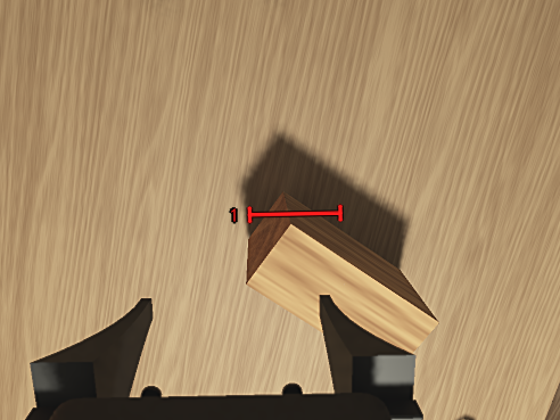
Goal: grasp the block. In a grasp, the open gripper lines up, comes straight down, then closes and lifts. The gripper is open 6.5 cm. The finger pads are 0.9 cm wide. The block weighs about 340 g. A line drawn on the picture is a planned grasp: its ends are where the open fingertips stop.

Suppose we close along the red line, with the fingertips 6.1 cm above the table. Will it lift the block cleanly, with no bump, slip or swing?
No.
